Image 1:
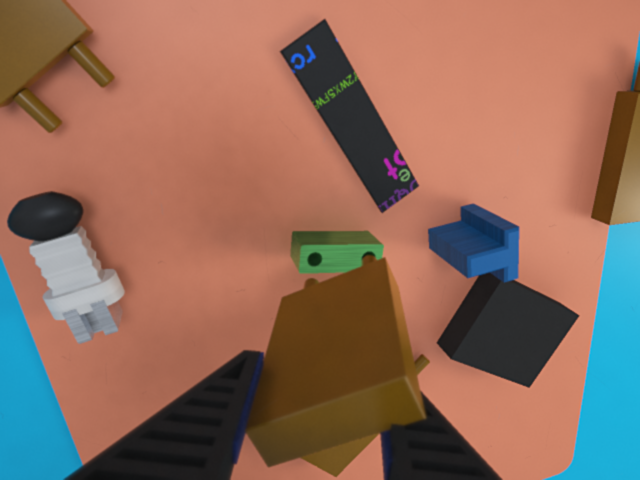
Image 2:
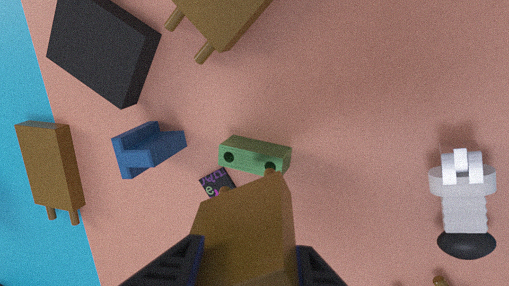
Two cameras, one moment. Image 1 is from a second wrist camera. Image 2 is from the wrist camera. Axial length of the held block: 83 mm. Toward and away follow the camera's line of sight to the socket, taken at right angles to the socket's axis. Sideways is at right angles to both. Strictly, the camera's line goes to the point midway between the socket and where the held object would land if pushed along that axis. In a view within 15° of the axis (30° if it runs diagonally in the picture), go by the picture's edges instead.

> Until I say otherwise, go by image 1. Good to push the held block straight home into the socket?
Not yet. Tilt the held block's rear end 19 degrees to the right, pivoting on its leading end. Roll it 30 degrees clockwise, as seen from its rear end. Move the held block 6.8 mm to the right and 2.5 mm toward the bottom of the picture. Then slide it straight in.
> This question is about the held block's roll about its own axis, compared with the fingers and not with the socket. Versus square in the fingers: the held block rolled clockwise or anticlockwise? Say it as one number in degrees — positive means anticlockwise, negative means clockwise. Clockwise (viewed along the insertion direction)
+30
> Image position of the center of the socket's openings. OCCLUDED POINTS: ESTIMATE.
(342, 258)
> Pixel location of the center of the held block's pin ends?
(340, 273)
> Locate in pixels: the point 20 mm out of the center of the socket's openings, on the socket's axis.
(357, 278)
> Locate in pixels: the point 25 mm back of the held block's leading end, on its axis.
(338, 304)
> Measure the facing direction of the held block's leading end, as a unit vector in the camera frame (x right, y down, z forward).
[0.05, -0.36, 0.93]
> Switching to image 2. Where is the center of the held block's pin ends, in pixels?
(247, 182)
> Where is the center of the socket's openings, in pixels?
(249, 162)
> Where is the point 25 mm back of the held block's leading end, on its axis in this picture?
(243, 207)
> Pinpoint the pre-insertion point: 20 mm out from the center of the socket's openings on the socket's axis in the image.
(234, 176)
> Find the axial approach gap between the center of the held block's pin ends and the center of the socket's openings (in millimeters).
19.1
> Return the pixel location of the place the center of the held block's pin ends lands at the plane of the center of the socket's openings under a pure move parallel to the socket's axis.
(260, 167)
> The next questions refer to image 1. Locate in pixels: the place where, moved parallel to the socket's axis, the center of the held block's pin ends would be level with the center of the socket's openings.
(327, 255)
